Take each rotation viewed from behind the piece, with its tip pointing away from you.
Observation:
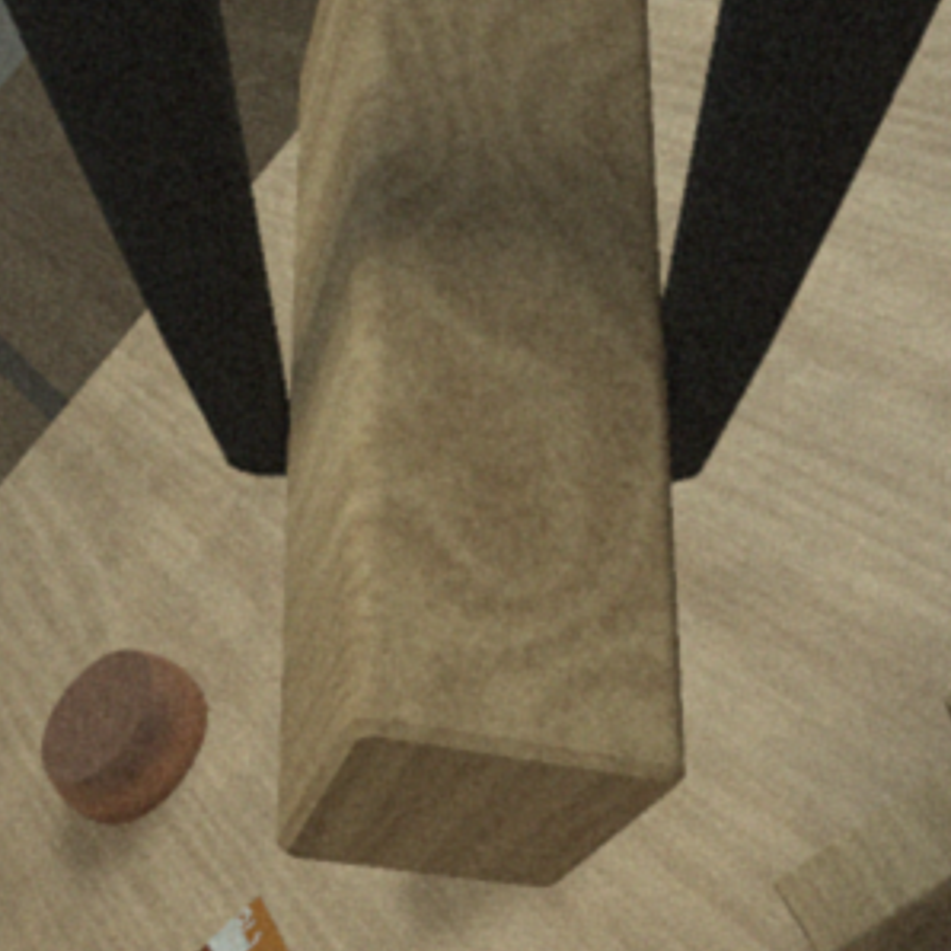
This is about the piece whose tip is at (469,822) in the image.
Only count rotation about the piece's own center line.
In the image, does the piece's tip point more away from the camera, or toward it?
toward
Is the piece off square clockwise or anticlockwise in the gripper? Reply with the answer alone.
anticlockwise
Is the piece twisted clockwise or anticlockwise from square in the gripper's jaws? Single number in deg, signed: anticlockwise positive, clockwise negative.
19
